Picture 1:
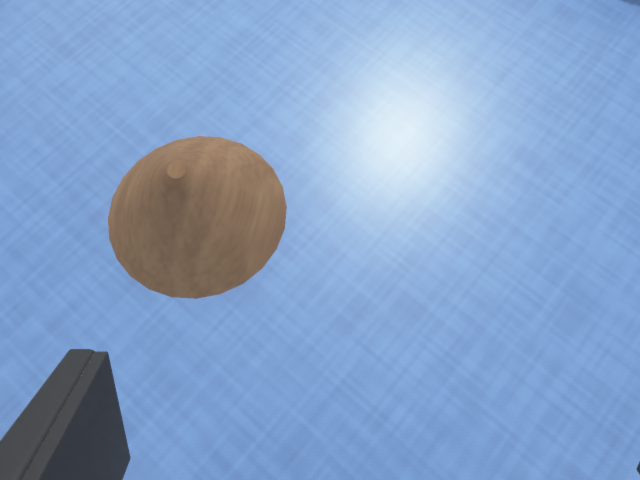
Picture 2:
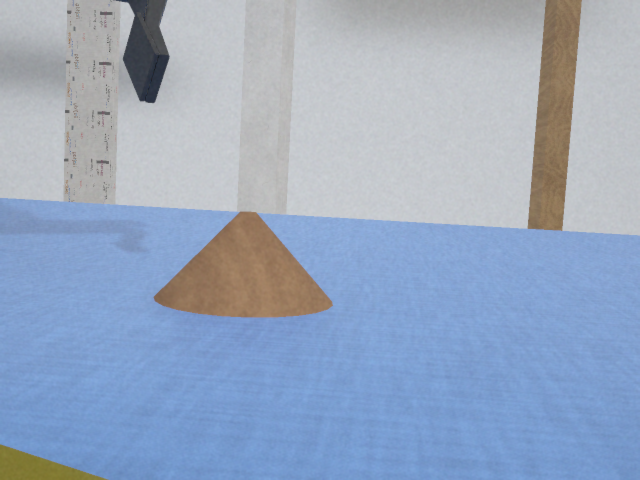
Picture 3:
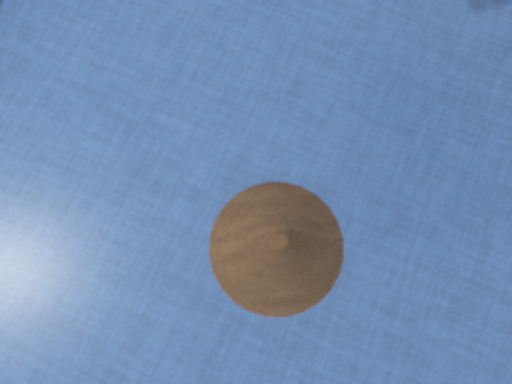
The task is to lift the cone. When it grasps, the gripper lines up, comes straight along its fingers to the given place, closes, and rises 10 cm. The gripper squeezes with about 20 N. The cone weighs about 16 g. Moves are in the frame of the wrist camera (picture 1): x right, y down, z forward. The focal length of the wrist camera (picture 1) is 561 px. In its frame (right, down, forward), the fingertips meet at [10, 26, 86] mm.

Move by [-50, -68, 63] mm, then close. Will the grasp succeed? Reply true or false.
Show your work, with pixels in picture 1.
Open fingertips: [15, 79] and [324, 83]
Their height above the table: 41 mm
Way in: clear.
Between the pads: nothing. They close 10 mm to the side of it.
Answer: false

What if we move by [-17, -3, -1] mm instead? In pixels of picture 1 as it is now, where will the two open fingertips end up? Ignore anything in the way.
[5, 392] and [547, 403]

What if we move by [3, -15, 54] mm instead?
[208, 284] and [535, 290]
